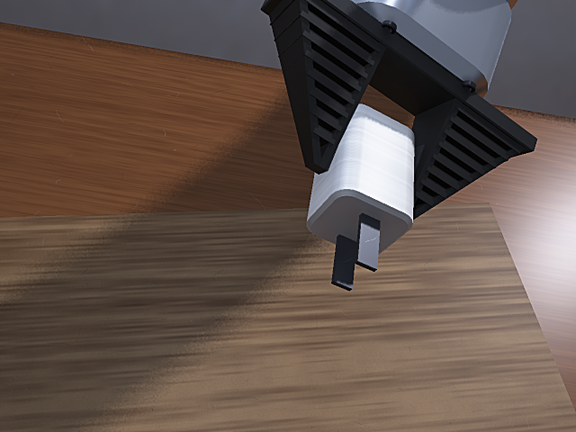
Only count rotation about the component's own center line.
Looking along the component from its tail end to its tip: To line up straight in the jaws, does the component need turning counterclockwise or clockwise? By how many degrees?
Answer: 6° counterclockwise
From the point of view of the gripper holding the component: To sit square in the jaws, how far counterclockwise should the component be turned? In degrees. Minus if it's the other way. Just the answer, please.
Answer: 6
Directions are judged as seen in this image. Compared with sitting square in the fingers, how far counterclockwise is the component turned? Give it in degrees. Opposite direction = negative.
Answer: 6
